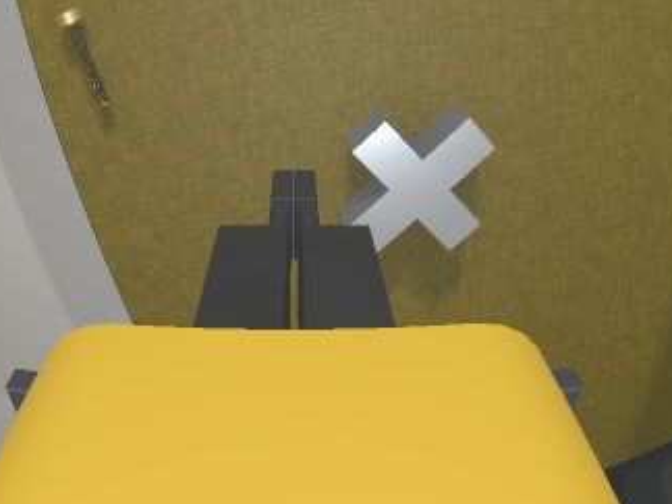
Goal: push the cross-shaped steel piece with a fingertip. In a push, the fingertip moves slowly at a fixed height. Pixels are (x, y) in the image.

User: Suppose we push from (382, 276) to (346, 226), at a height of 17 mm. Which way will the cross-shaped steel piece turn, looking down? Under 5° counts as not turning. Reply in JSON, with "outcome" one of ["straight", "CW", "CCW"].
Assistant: {"outcome": "CW"}
